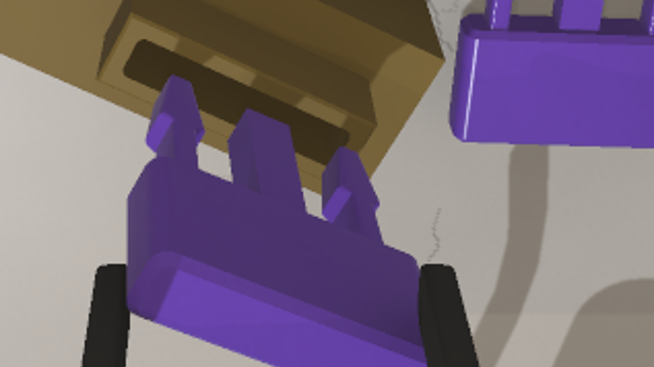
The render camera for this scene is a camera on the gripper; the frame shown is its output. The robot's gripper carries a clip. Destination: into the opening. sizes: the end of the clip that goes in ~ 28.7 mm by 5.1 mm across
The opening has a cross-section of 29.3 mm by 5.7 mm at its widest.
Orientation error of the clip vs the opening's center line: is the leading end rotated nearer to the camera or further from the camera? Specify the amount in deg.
Nearer, 2.1 degrees
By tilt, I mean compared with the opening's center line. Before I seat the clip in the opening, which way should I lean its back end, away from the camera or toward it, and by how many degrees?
Toward the camera, by 2.1 degrees.
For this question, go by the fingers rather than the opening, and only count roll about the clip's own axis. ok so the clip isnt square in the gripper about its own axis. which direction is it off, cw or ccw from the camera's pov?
cw
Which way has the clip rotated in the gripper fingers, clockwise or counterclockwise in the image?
Clockwise
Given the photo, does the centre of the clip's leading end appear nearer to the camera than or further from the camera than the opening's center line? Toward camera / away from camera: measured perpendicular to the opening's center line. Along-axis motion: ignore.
Further
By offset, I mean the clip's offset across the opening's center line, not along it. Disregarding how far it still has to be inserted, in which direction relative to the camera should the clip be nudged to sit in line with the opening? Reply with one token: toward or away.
toward
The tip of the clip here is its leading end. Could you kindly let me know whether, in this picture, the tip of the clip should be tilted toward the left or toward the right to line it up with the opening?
The tip should be tilted toward the right.
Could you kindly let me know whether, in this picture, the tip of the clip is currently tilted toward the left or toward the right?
The tip is tilted toward the left.
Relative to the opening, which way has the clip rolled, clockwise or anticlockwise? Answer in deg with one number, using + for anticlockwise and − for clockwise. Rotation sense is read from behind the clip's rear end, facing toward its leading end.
-0.7
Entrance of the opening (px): (237, 104)
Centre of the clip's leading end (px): (257, 131)
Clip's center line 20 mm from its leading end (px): (273, 226)
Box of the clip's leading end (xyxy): [152, 73, 360, 185]
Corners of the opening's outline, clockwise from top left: (139, 36), (353, 133), (331, 168), (119, 74)
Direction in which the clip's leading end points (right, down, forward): [-0.07, -0.46, 0.89]
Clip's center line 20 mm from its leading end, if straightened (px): (261, 221)
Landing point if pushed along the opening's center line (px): (257, 114)
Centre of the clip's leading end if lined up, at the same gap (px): (238, 120)
